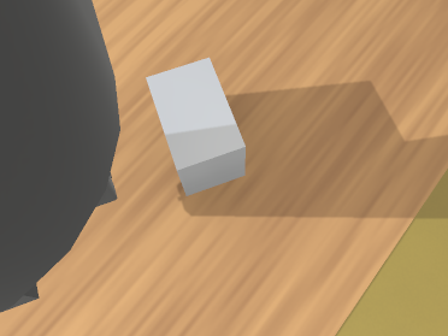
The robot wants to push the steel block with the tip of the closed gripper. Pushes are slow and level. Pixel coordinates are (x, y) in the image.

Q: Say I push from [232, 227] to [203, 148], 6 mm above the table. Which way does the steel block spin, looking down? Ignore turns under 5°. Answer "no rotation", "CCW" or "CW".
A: no rotation
